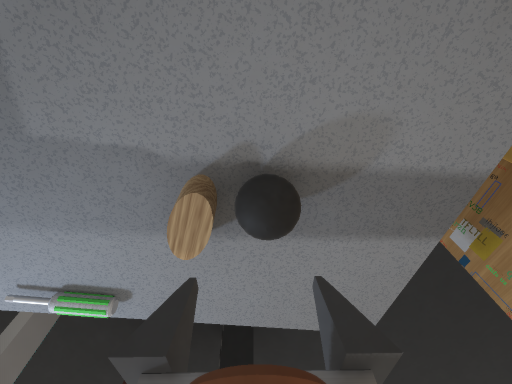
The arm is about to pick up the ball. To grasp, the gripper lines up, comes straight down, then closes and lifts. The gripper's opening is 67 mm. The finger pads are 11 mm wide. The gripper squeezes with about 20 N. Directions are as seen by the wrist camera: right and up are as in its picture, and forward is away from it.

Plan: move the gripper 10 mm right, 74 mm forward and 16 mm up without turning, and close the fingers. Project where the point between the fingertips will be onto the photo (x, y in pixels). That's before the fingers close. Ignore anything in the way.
[266, 232]

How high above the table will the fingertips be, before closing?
34 mm

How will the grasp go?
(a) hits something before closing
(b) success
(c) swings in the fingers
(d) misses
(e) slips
e

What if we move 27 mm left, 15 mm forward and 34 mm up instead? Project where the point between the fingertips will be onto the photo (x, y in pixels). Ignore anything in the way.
[213, 220]

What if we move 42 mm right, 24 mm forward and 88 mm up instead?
[317, 138]
